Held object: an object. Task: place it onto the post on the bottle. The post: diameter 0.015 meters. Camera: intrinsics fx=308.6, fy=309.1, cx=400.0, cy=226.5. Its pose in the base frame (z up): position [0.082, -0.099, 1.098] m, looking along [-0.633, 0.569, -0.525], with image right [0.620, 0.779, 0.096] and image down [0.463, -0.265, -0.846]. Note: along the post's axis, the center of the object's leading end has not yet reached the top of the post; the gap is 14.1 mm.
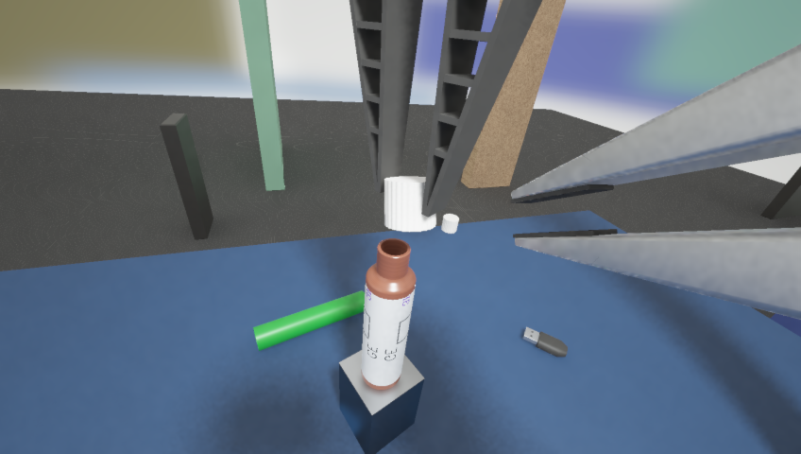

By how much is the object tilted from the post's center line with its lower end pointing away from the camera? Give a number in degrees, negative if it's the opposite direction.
-16
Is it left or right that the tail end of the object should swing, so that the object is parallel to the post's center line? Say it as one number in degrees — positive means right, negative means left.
6
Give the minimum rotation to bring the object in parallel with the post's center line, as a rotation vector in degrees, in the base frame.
[6, 16, 0]
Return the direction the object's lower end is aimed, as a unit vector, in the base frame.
[0.27, -0.11, -0.96]
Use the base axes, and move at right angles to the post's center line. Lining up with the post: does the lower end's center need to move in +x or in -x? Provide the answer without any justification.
-x
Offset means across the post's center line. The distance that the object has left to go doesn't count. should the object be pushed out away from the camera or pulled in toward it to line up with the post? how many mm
pushed out away from the camera, 2.0 mm
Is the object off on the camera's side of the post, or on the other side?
the camera's side
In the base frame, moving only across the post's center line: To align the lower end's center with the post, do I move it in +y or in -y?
-y
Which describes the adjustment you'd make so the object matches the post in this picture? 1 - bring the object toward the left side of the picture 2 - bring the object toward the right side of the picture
1
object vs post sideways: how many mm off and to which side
5.7 mm, right
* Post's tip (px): (394, 247)
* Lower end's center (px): (410, 224)
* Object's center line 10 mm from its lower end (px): (410, 200)
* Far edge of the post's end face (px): (395, 238)
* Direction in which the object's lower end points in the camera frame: [-0.01, 0.96, 0.27]
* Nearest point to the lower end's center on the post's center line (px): (397, 220)
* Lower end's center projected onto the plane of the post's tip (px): (406, 251)
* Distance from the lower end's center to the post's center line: 0.60 cm
